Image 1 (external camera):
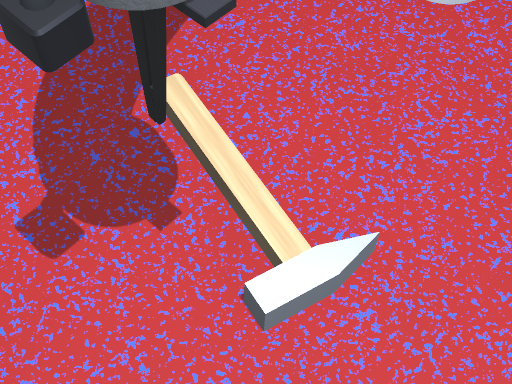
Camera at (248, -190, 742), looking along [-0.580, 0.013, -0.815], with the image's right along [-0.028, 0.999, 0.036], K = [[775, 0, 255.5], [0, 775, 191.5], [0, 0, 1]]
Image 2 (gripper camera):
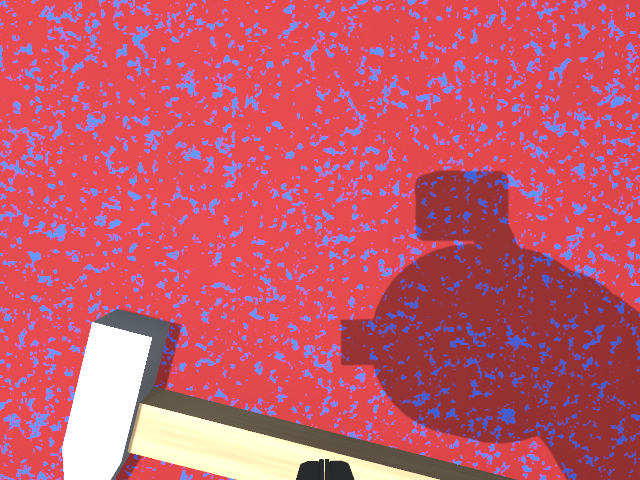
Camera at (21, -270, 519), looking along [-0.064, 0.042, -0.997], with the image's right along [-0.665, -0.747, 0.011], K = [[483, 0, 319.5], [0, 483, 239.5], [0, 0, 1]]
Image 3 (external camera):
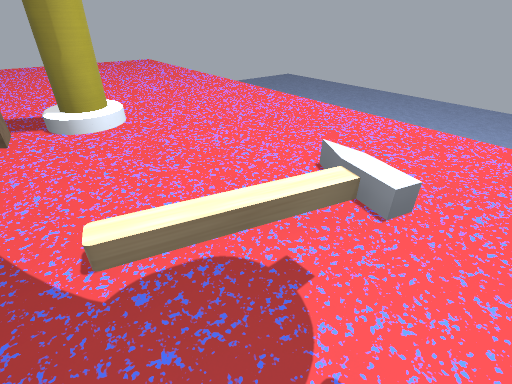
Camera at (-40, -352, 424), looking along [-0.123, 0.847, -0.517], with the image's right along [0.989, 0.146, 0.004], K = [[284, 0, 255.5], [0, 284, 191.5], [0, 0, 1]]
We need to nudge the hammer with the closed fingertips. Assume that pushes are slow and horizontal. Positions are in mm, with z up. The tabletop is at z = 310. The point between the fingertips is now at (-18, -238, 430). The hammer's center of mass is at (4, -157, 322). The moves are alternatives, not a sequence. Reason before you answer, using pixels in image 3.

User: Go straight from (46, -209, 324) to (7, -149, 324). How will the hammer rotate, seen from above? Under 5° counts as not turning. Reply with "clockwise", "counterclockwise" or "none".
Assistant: Center of mass: (352, 180)
Path: (440, 225) to (354, 173)
Looking along the push, its line passes 6 mm right of the center of mass.
Pushing on the right turns it counterclockwise.
Answer: counterclockwise

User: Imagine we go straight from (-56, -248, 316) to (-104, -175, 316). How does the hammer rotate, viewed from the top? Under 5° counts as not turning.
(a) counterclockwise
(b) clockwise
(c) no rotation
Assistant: Center of mass: (352, 180)
Path: (254, 266) to (206, 188)
Looking along the push, its line passes 101 mm left of the center of mass.
Pushing on the left turns it clockwise.
Answer: b
